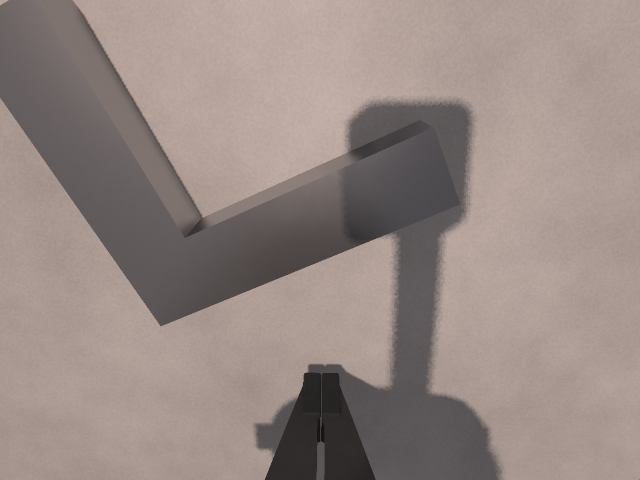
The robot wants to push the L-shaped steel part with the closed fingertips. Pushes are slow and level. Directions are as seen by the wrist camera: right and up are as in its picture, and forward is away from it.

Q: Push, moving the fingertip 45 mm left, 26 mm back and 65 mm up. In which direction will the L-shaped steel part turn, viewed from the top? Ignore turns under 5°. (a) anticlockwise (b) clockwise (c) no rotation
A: b

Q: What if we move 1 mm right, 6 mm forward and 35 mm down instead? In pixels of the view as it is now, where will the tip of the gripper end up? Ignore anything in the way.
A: [324, 474]
